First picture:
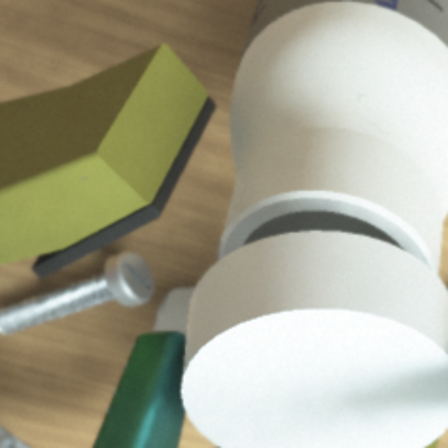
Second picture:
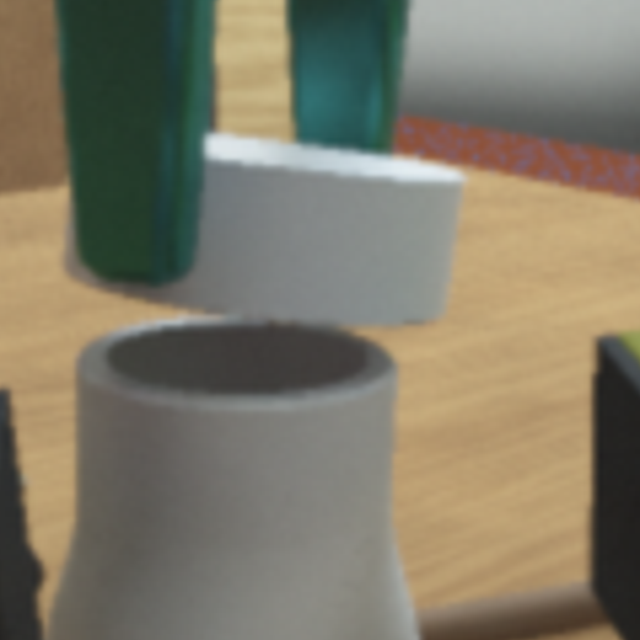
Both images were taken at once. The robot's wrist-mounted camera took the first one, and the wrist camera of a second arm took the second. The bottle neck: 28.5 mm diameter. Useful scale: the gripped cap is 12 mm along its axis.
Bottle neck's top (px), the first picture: [328, 279]
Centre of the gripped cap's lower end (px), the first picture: [323, 323]
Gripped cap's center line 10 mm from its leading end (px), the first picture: [324, 386]
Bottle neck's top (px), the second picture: [236, 355]
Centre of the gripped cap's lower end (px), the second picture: [253, 288]
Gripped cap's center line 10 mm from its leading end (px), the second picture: [267, 174]
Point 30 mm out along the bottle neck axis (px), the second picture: [242, 14]
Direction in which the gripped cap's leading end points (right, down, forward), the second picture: [-0.12, 0.97, 0.20]
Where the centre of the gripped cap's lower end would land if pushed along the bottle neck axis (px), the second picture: [252, 357]
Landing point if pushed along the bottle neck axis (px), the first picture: [329, 288]
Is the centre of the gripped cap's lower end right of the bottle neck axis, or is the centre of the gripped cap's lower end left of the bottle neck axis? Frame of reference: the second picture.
Right
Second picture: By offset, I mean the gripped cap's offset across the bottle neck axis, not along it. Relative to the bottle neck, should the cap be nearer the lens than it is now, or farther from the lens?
Farther
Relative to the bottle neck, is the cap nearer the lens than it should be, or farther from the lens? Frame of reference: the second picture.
Nearer
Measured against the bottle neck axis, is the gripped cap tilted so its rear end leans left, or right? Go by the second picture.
Right
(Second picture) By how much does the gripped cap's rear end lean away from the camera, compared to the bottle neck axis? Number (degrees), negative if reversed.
5.0
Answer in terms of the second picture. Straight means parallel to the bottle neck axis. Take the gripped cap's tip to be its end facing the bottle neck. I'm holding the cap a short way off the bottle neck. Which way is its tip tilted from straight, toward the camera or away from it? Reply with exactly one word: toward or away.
toward
